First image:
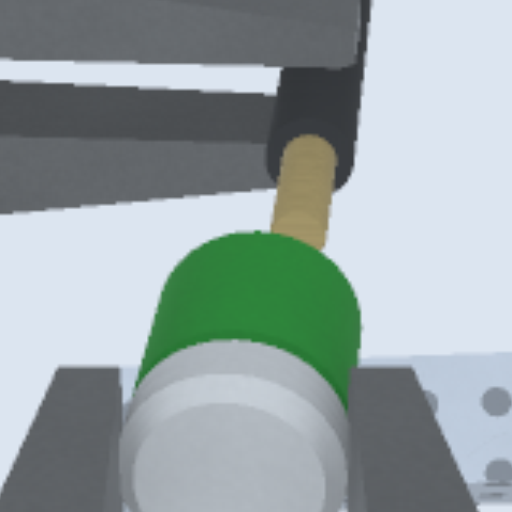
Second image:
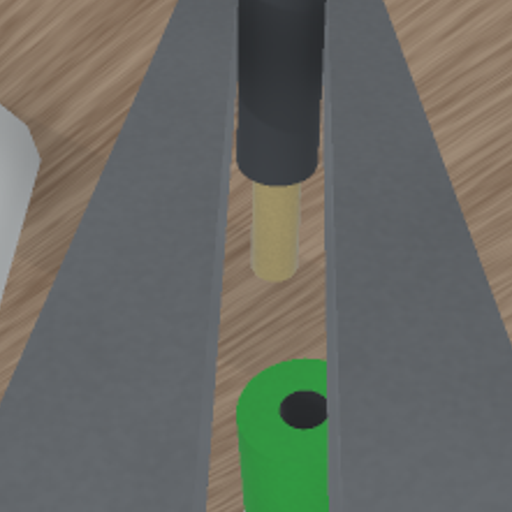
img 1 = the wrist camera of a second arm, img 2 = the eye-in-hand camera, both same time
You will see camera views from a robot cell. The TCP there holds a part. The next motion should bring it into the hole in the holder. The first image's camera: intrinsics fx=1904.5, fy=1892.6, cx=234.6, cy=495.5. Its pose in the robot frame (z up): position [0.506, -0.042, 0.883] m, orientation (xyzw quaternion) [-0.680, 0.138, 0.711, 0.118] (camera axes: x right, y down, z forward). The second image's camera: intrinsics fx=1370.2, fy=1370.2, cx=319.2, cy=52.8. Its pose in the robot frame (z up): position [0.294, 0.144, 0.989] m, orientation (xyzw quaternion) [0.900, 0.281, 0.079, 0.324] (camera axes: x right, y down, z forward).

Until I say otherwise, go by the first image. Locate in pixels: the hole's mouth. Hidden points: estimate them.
[258, 323]
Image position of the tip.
[297, 236]
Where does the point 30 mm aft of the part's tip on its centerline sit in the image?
[319, 93]
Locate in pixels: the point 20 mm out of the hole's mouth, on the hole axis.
[278, 217]
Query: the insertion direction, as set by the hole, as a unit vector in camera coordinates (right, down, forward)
[-0.10, 0.56, -0.83]
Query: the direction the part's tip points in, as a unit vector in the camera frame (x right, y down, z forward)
[-0.10, 0.61, -0.79]
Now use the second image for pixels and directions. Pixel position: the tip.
[274, 266]
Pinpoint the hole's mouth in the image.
[304, 409]
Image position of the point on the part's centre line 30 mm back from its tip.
[280, 45]
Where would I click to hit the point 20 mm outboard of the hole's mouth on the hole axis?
[299, 288]
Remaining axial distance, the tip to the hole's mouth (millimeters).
21.8 mm
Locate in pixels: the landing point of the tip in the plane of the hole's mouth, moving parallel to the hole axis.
[282, 399]
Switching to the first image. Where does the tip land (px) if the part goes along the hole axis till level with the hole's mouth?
[278, 353]
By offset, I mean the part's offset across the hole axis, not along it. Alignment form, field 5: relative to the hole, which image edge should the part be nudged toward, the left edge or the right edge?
Left edge
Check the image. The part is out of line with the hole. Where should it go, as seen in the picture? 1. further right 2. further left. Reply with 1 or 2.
2
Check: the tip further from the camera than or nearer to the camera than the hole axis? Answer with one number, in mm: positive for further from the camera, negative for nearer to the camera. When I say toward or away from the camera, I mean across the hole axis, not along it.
2.5
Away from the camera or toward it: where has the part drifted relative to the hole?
Away from it
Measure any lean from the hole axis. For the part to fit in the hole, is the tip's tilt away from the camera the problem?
Yes
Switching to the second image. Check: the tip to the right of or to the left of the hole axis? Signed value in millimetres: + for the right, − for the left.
-2.7
